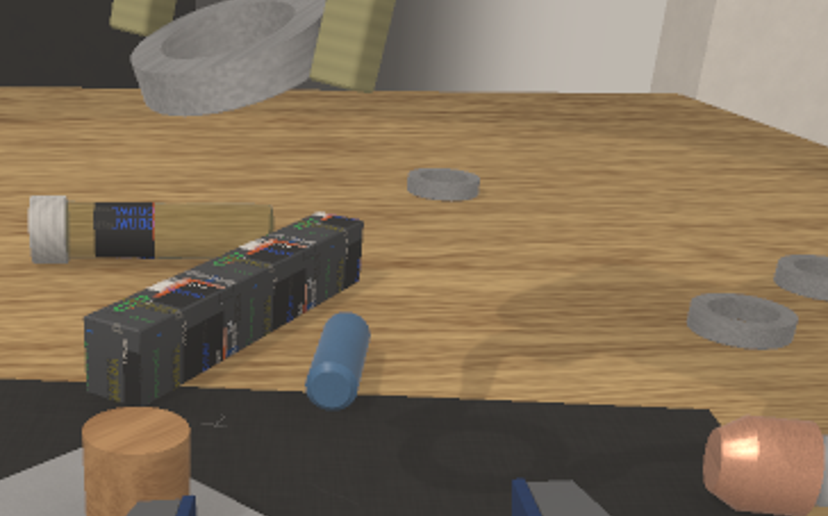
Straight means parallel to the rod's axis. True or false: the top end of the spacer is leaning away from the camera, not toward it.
False
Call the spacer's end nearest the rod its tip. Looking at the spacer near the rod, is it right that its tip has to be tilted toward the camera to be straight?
Yes
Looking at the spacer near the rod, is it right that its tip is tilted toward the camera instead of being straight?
No
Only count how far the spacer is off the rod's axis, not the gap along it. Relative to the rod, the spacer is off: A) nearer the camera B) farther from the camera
A
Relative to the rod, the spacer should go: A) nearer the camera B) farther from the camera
B
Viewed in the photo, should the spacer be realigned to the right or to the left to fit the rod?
Left
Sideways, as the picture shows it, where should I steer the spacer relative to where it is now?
Further left
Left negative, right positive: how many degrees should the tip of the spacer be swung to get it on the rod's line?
-18°
